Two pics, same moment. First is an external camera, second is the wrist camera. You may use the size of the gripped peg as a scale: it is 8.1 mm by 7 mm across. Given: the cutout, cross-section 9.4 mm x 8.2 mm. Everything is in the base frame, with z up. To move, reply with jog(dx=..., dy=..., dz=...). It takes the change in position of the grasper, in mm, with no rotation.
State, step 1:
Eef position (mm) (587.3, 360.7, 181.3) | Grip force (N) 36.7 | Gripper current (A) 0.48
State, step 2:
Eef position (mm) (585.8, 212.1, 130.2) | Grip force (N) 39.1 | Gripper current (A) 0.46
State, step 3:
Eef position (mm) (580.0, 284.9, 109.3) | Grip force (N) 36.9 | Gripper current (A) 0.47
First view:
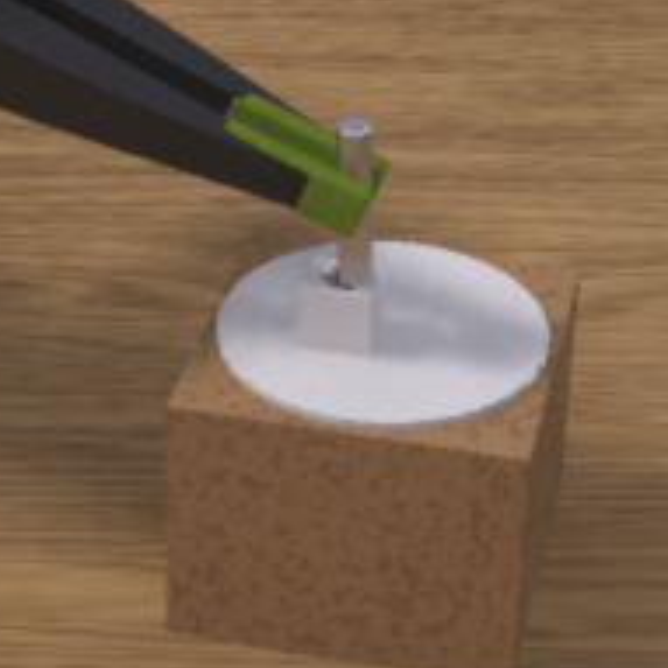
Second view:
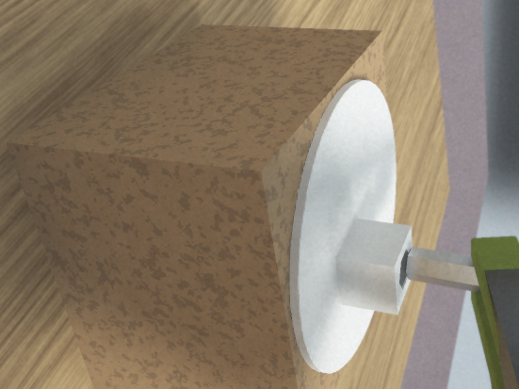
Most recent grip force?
36.9 N

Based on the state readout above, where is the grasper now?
(580.0, 284.9, 109.3)
